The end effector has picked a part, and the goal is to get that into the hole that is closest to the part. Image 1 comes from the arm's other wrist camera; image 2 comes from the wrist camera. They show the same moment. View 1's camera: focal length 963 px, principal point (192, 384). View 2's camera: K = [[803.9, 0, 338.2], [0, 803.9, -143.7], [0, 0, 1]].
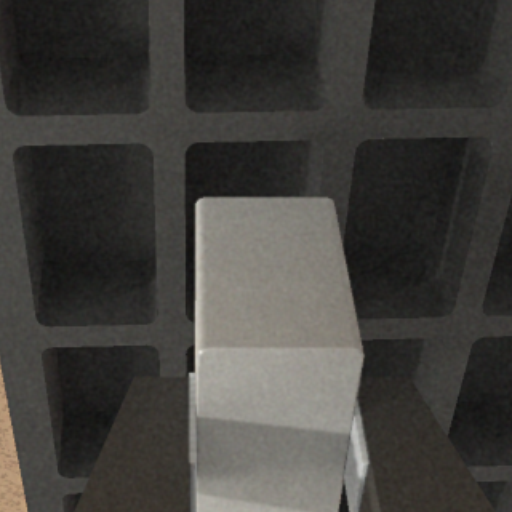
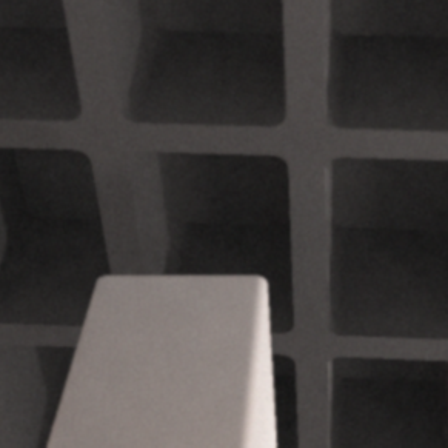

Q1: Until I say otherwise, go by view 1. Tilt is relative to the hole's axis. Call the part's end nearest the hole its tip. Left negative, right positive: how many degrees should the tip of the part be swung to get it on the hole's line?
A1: -2°
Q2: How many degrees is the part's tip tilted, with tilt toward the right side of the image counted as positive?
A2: 2°
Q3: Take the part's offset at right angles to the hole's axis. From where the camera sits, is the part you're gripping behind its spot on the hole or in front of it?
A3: In front
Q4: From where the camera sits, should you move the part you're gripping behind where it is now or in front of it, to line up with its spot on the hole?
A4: Behind
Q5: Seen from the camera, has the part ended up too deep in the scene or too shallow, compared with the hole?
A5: Too shallow
